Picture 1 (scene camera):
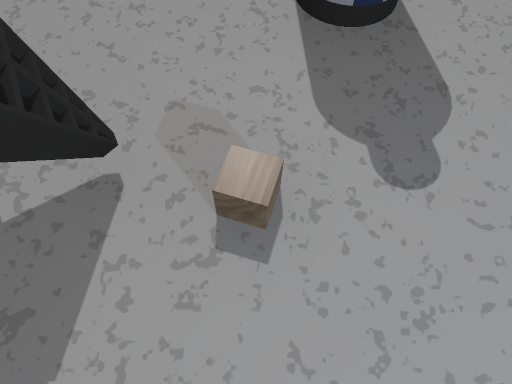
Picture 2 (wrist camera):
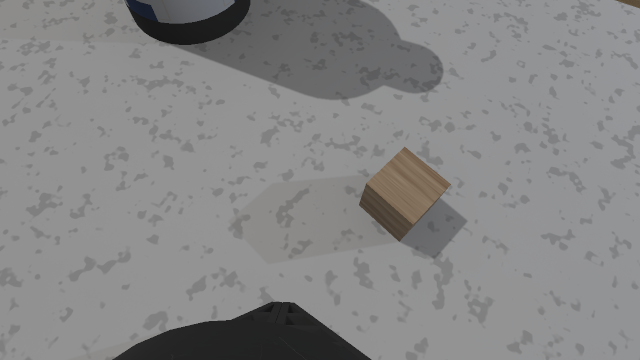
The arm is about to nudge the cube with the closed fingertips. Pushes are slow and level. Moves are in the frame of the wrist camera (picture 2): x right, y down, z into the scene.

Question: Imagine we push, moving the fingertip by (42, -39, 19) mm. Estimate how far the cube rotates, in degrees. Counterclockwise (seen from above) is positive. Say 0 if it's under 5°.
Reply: 0
